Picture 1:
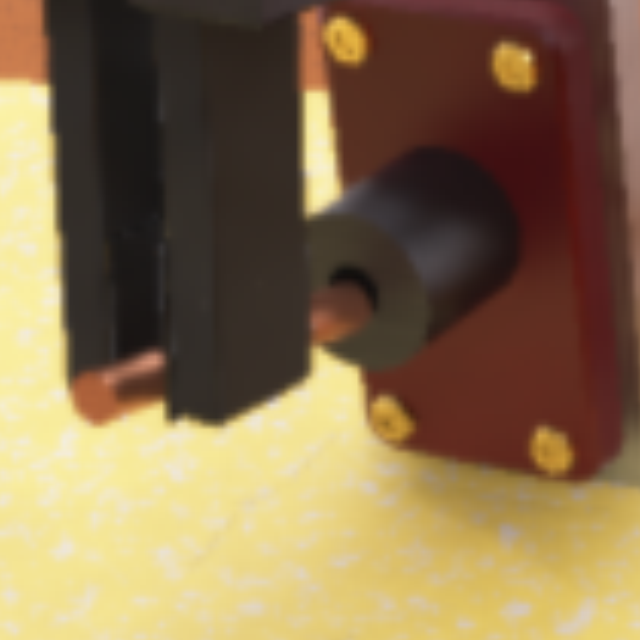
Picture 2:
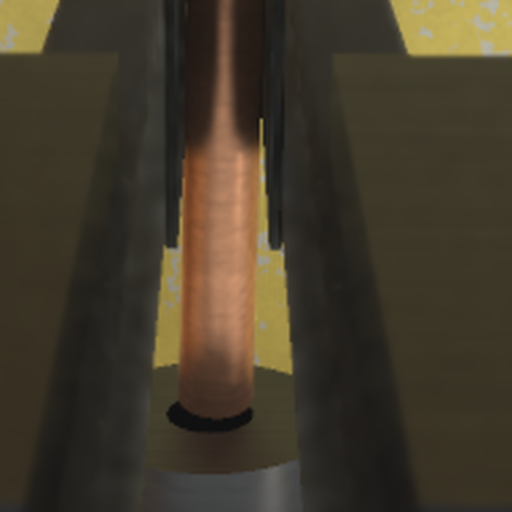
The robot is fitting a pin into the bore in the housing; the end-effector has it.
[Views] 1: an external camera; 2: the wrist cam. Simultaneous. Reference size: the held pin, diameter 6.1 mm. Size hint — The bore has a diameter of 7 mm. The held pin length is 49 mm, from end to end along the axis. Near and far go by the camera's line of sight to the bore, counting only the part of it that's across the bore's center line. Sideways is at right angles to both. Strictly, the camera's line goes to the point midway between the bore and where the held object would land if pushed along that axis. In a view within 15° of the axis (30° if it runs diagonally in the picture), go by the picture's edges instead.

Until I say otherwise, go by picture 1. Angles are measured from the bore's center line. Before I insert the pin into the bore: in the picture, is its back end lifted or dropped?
Lifted

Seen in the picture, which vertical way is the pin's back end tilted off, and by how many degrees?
Up, 9.4°

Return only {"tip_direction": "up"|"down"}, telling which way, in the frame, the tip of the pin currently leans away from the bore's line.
{"tip_direction": "down"}

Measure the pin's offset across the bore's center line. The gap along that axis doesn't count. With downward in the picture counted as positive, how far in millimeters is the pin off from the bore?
+1.1 mm

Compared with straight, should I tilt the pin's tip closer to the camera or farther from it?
Closer to the camera.

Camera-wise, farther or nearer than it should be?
Farther

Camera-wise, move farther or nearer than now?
Nearer
